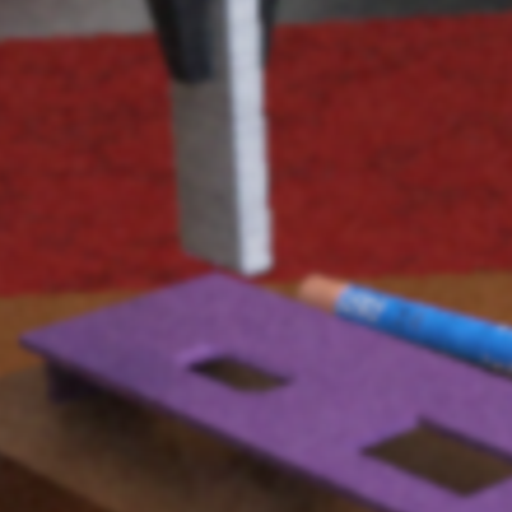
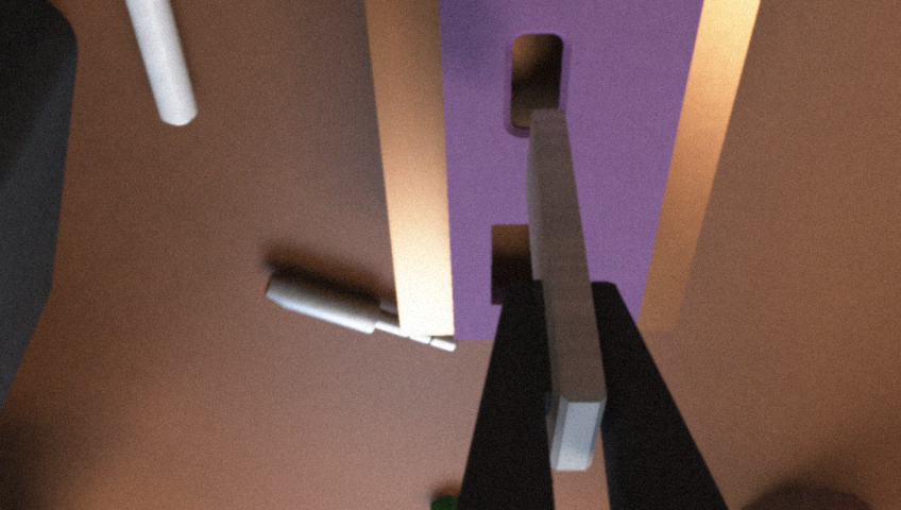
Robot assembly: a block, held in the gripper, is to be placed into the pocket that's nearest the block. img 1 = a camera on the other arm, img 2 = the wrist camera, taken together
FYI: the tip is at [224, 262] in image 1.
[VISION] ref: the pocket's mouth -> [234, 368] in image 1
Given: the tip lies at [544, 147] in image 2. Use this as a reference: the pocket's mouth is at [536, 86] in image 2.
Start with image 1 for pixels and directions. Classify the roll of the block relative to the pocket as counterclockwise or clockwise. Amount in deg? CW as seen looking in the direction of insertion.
2° clockwise

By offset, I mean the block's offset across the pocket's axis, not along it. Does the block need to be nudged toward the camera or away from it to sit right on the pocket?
Toward it

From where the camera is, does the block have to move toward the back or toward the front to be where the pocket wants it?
front

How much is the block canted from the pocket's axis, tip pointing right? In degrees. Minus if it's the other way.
0

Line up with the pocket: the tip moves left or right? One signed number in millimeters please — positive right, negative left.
0.5
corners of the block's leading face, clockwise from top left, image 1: [186, 253], [205, 248], [264, 271], [245, 276]
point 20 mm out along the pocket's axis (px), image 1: [227, 253]
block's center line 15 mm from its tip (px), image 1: [219, 173]
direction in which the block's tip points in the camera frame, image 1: [0.05, 0.90, 0.42]
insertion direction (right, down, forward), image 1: [0.05, 0.90, 0.42]
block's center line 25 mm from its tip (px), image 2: [556, 256]
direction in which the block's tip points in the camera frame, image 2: [0.00, -0.73, 0.68]
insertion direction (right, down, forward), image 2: [0.00, -0.73, 0.68]
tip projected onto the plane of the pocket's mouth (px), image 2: [536, 82]
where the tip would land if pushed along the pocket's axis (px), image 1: [231, 366]
